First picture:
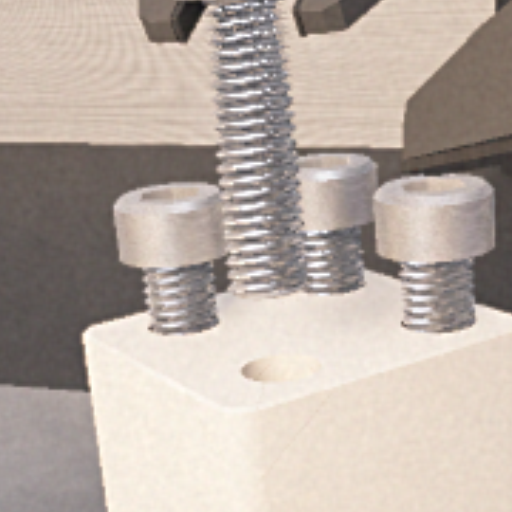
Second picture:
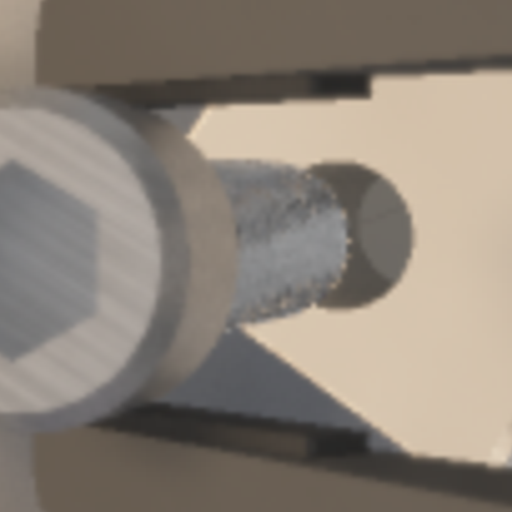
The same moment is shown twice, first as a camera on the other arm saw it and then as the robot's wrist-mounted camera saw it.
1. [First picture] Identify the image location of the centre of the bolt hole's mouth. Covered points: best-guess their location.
(280, 368)

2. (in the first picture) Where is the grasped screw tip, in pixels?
(269, 289)

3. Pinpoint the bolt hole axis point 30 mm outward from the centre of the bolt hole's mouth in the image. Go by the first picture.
(267, 221)

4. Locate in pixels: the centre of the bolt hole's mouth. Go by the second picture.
(337, 235)

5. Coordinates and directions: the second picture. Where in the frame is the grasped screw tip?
(274, 239)

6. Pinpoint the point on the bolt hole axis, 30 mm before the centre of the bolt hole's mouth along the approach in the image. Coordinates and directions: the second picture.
(249, 247)

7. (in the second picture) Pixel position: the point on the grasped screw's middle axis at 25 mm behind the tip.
(198, 245)

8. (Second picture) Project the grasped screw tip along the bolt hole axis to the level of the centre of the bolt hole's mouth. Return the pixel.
(321, 234)

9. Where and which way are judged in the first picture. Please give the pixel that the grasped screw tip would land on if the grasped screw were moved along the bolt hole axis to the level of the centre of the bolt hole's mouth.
(276, 370)

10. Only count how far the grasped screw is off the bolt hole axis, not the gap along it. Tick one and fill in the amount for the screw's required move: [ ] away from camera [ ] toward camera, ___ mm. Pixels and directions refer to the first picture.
Away from camera, 1 mm

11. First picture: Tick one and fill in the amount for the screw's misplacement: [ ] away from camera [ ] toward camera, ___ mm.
Toward camera, 1 mm

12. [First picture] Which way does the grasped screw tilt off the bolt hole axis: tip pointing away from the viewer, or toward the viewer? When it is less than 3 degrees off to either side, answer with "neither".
neither

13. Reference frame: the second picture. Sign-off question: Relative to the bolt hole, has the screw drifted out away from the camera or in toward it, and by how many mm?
Out away from the camera, 2 mm

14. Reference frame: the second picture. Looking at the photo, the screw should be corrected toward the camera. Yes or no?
Yes
